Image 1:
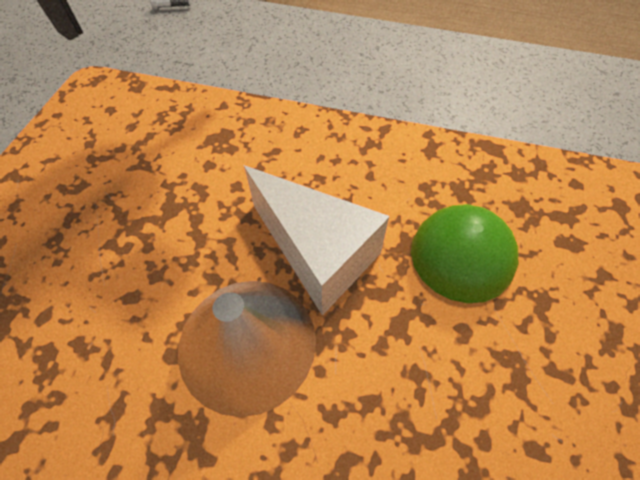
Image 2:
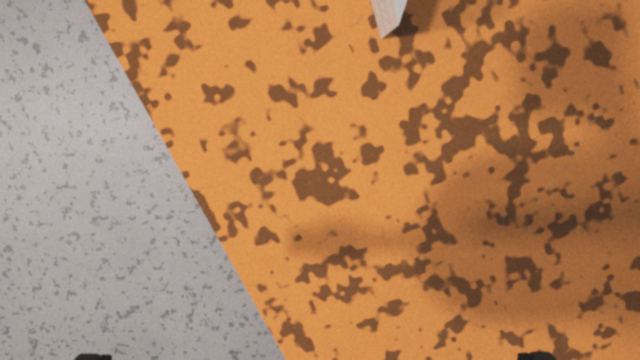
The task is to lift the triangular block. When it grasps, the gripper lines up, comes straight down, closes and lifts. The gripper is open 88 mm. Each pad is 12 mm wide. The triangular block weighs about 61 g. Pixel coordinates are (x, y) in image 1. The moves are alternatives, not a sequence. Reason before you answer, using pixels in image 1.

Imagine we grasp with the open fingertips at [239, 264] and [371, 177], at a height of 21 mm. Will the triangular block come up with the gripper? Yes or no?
Way in: clear.
The fingers overlap it by 15 mm from their tips.
Width at the pads: 28 mm
Once gripped, the pads press on it about 20° from head-on.
Weight: about 61 g
Center of mass: [316, 238], 10 mm horizontally from the middle of where it's gripped
The pads can hold that.
Answer: Yes

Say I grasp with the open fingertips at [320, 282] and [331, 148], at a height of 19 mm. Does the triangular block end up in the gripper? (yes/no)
Way in: a finger hits the triangular block at [331, 271].
Answer: no
